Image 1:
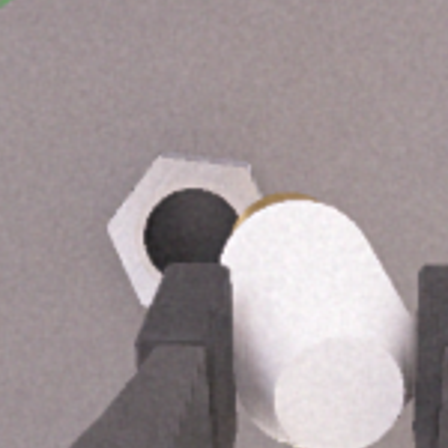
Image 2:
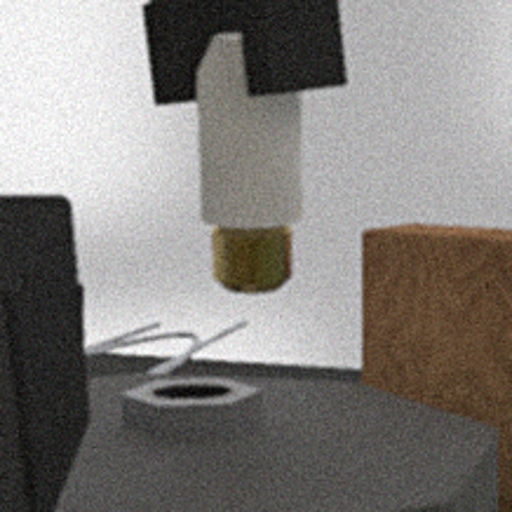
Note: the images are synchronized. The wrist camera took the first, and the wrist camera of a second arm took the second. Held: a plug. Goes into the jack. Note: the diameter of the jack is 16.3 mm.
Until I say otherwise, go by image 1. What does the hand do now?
Tilt the plug's tail end 5 degrees left and 5 degrees up in the image, pivoting on its leading end. Move the plug 14.0 mm left and 4.3 mm down in the image. Then push it straight in.
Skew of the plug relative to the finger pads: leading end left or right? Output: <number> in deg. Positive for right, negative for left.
-8
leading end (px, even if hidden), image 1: (284, 241)
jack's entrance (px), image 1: (193, 237)
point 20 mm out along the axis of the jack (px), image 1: (186, 268)
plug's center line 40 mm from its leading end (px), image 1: (326, 359)
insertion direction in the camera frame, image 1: [-0.04, -0.31, 0.95]
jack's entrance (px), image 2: (191, 391)
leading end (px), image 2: (253, 287)
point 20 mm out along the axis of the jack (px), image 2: (190, 294)
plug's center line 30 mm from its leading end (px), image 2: (250, 136)
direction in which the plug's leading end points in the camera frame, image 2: [0.00, 0.97, 0.25]
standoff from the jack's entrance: 22.3 mm
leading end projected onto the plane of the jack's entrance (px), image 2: (254, 398)
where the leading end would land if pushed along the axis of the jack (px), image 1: (280, 210)
